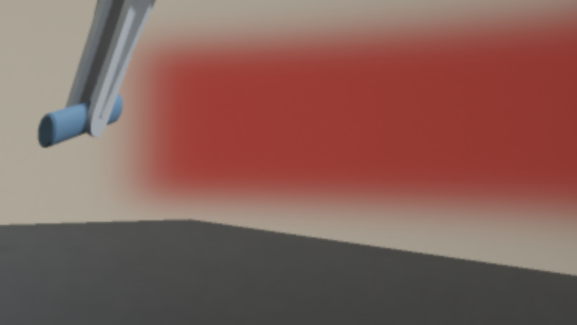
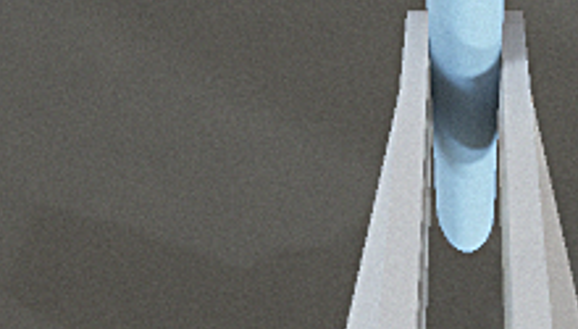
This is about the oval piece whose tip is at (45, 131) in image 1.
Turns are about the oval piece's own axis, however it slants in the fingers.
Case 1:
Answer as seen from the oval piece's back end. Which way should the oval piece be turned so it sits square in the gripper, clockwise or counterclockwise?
Clockwise
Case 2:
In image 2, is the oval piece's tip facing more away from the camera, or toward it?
Away
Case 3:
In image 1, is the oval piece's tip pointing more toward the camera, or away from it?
Toward
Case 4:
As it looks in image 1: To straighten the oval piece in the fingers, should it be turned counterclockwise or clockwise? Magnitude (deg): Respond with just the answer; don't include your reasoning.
Counterclockwise, 4°
